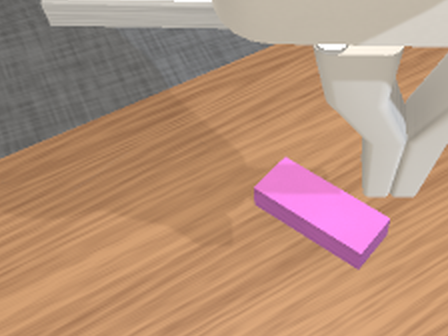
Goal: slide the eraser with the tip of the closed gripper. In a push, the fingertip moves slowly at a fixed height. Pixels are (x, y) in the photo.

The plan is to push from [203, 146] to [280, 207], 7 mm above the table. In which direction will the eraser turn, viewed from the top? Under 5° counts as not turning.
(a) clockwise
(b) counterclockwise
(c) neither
b

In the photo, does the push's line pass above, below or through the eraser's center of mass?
Below it

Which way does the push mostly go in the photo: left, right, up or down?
right
